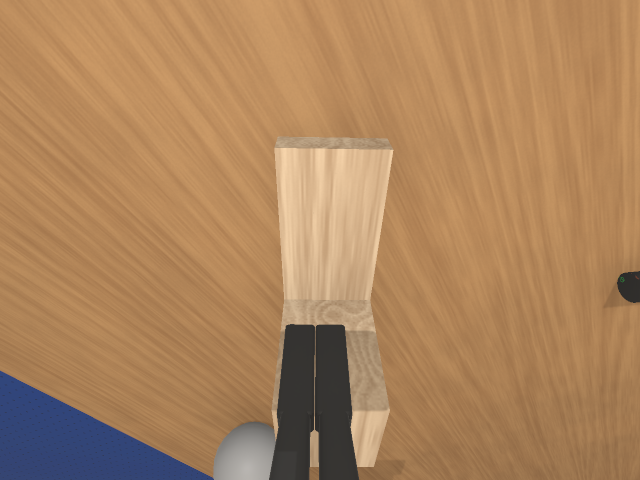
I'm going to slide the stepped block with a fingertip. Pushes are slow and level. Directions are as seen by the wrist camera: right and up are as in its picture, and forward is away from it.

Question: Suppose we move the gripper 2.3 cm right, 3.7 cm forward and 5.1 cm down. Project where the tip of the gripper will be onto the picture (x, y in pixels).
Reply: (370, 427)

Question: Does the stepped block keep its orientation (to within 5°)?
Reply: No.

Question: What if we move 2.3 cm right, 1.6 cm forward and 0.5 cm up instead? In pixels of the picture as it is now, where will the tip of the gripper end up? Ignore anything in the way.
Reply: (379, 309)

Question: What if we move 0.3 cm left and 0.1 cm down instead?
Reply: (306, 337)

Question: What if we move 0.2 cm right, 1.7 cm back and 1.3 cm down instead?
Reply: (321, 403)

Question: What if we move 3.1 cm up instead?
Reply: (315, 237)
